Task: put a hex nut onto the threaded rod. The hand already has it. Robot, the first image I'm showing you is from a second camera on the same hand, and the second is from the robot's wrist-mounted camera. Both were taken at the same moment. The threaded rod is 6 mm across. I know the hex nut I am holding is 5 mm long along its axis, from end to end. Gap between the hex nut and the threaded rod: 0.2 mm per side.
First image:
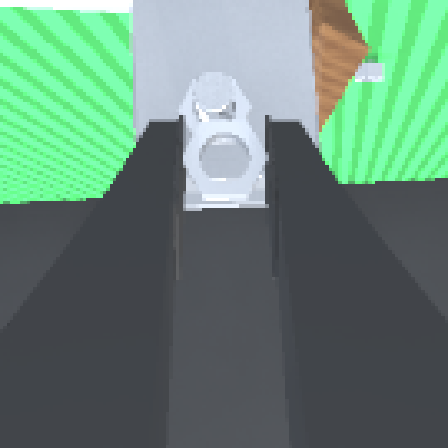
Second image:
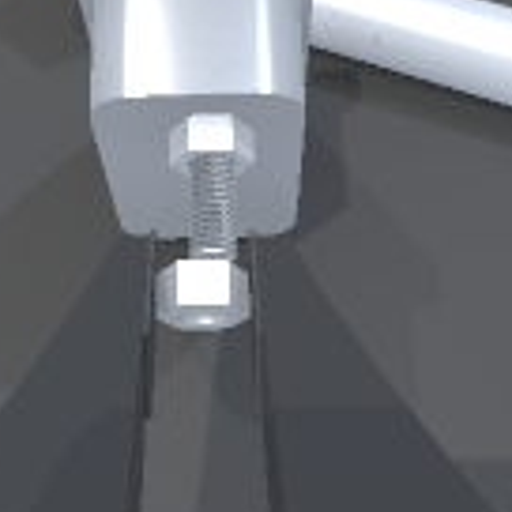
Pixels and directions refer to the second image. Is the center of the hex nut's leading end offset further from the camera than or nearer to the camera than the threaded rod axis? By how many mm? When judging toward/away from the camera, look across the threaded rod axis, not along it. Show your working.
Leading end at (202,273), threaded rod at (213,258)
Gap along the axis ≈ 5.5 mm
Pushed straight on, it lands at (201,227)
Its miss has a component of 30.7 px nearer to the camera
Scale that way ≈ 2.83 px/mm
Offset = 30.7 / 2.83 = 10.8 mm
Final answer: 10.8 mm nearer
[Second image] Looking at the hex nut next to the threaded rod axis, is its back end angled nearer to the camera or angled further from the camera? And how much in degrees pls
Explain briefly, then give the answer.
Leading end at (202,273)
10 mm back along its center line: (203,360)
If it were straight, that would be at (203,360)
The difference has a component of 0.0 px nearer to the camera
At about 2.29 px/mm, that's 0.0 / 2.29 = 0.0 mm
Its back end leans asin(0.0 / 10) = 0° that way
Final answer: 0°
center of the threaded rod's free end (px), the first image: (213,90)
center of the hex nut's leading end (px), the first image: (224,163)
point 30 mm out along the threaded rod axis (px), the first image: (210,35)
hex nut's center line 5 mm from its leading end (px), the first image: (224,157)
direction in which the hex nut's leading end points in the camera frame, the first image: [0.02, 0.30, 0.95]
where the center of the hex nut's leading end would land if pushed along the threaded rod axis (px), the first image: (224,168)
